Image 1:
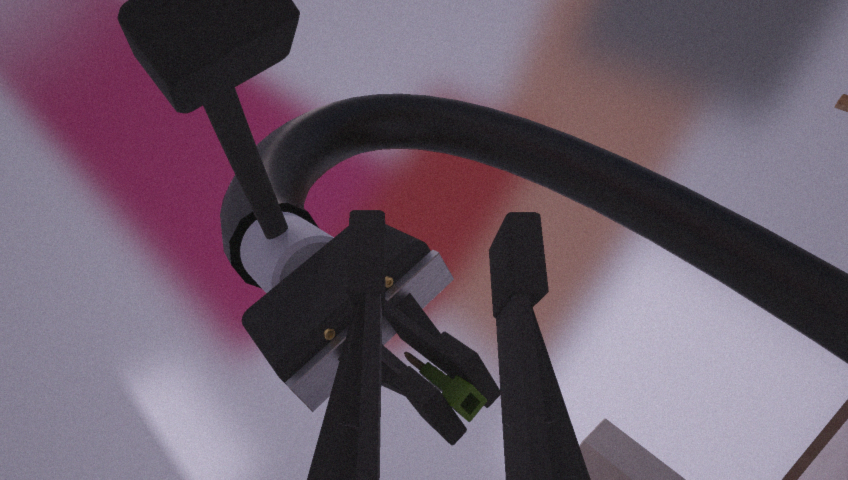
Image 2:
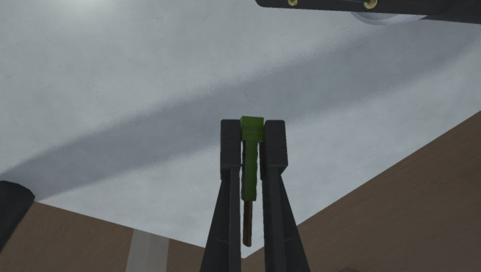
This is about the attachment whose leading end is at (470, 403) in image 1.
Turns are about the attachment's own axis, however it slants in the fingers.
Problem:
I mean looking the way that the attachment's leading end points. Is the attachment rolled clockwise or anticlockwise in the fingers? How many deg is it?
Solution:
Clockwise, 6 degrees

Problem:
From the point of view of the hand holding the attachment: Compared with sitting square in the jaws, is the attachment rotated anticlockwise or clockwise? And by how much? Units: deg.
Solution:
Clockwise, 6 degrees

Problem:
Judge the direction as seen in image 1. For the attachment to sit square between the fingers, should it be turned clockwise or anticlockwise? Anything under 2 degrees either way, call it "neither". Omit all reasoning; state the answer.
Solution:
Clockwise

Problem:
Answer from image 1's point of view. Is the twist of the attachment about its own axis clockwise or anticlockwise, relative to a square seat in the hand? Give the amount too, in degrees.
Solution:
Anticlockwise, 6 degrees
